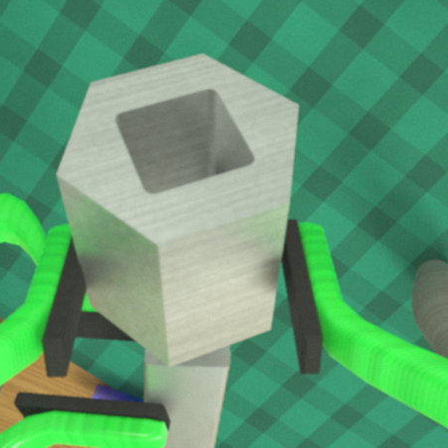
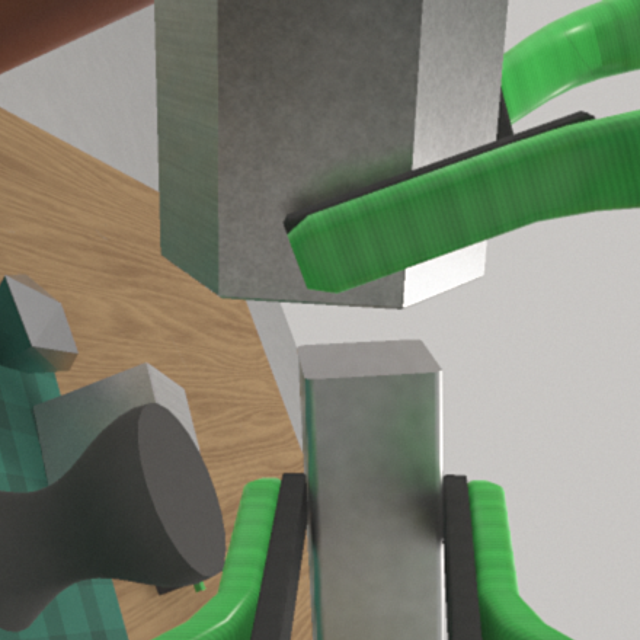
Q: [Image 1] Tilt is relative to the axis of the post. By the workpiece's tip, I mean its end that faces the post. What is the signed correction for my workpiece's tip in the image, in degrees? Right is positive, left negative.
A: -4°
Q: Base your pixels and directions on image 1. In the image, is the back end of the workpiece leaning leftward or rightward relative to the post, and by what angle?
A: Leftward, 4°
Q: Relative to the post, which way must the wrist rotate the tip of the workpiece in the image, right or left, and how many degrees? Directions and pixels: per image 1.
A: Left, 4 degrees
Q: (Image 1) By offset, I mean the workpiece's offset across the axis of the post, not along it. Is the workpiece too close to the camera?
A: No.
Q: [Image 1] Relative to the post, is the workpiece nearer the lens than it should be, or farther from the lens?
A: Farther
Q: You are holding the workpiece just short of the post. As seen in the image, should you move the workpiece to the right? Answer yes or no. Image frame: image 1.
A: Yes
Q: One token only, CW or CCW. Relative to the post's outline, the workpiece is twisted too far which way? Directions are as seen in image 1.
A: CCW
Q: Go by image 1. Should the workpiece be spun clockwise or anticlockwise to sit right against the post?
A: clockwise
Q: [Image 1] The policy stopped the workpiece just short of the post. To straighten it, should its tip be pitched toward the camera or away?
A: Its tip should be pitched toward the camera.
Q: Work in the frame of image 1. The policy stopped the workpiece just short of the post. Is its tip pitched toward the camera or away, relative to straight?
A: Its tip is pitched away from the camera.
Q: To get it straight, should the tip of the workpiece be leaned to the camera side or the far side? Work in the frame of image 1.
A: Lean it 4° to the camera side.
